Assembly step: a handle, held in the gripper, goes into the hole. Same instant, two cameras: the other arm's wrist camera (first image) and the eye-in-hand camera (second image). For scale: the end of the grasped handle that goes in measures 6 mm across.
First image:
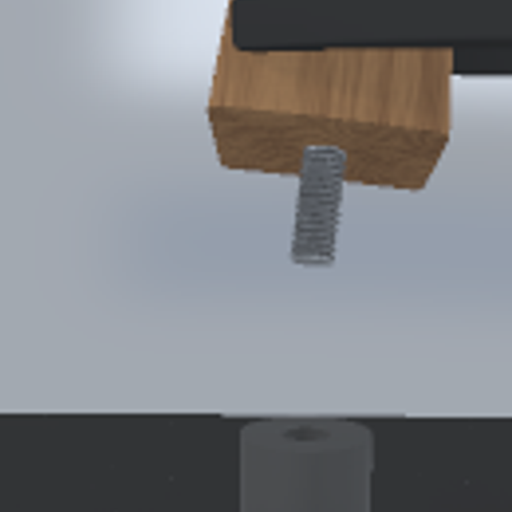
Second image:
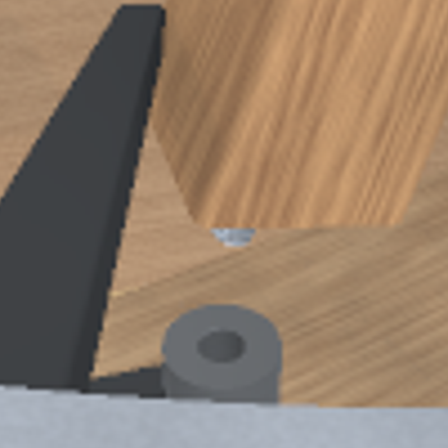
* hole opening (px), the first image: (305, 433)
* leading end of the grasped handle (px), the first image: (312, 262)
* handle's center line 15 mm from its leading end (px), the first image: (324, 152)
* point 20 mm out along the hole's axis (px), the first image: (307, 283)
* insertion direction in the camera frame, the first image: [0.00, 0.94, 0.33]
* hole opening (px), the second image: (221, 345)
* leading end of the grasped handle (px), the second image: (230, 232)
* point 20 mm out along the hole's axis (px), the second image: (220, 246)
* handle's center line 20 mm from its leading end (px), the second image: (277, 119)
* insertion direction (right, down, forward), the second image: [0.00, 0.89, 0.45]
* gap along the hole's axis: 22.6 mm
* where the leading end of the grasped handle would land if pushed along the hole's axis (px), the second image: (231, 345)
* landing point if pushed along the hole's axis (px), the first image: (310, 430)

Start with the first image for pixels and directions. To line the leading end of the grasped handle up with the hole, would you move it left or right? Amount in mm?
0.6 mm left

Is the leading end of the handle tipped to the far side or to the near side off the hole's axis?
near side

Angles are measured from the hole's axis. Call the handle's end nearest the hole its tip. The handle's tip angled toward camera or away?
toward
